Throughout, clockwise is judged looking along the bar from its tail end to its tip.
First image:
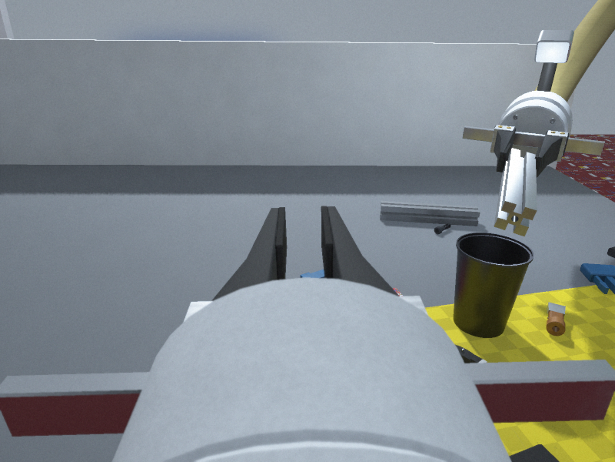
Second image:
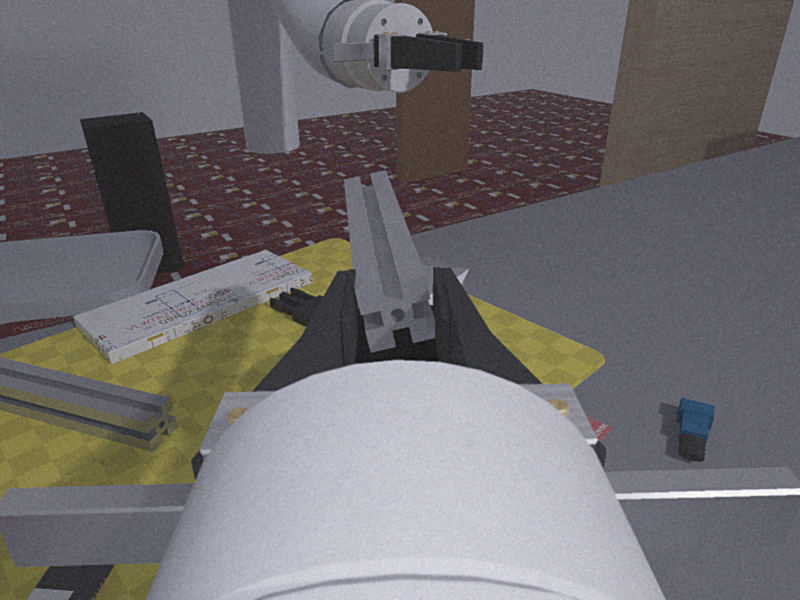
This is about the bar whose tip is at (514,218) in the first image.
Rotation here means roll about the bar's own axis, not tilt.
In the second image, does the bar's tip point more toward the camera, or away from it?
away
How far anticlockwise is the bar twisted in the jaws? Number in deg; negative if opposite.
10
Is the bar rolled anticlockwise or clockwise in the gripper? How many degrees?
10 degrees anticlockwise
